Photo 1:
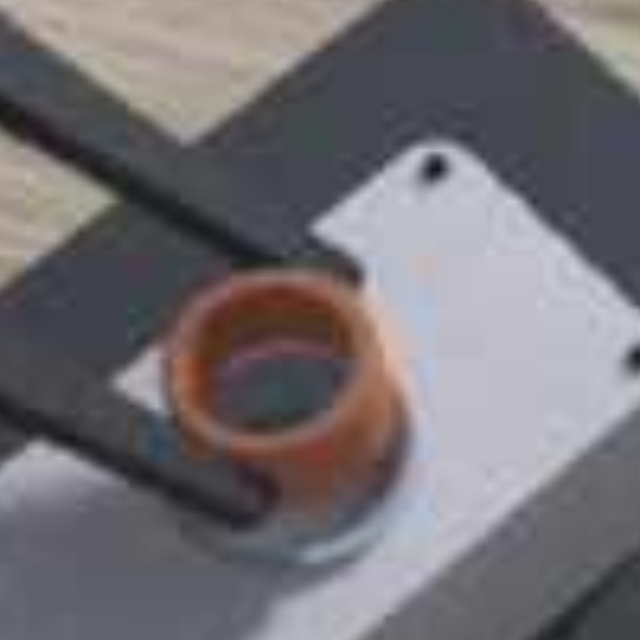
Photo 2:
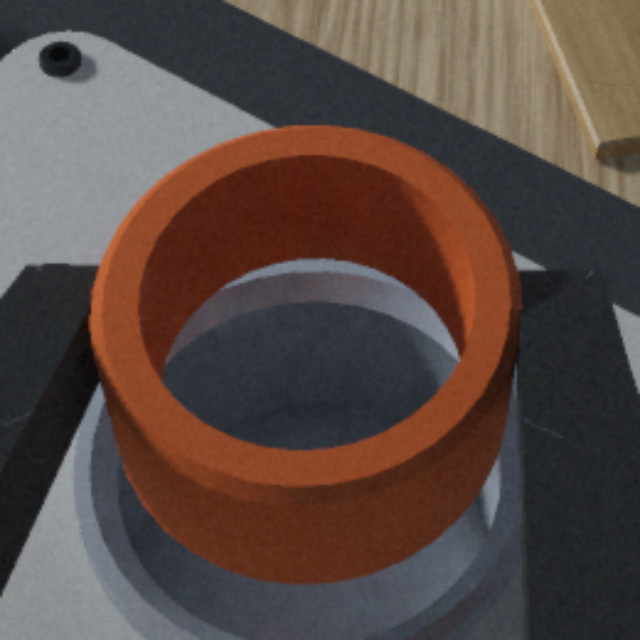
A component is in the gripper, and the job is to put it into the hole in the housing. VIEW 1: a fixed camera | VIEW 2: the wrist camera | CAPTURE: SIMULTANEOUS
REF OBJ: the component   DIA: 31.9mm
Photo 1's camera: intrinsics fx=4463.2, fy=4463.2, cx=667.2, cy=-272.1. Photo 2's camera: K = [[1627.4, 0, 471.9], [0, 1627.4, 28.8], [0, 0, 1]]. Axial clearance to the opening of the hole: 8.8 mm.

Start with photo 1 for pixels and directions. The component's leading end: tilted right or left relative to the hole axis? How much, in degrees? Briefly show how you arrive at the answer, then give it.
Leading end at (284, 416)
10 mm back along its center line: (274, 379)
If it were straight, that would be at (280, 382)
The difference has a component of 5.9 px left
At about 7.01 px/mm, that's 5.9 / 7.01 = 0.8 mm
Its top leans asin(0.8 / 10) = 5° that way, so its leading end points right
Answer: right, 5 degrees

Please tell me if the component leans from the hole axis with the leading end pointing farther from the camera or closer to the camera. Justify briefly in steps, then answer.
If it were straight, the component would be seen about 29° from end-on
It's seen about 32° from end-on
Its top leans 32 - 29 = 3° farther from the camera, so its leading end points closer to the camera
Answer: closer
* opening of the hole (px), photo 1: (286, 444)
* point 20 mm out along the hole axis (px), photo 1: (279, 376)
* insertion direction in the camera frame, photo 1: [-0.02, 0.61, 0.79]
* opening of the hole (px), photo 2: (311, 448)
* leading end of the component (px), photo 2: (312, 390)
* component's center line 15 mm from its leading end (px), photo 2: (308, 297)
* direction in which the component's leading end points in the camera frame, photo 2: [-0.05, 0.63, 0.77]
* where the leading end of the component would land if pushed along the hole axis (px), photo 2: (313, 446)
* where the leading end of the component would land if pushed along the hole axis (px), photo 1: (286, 445)
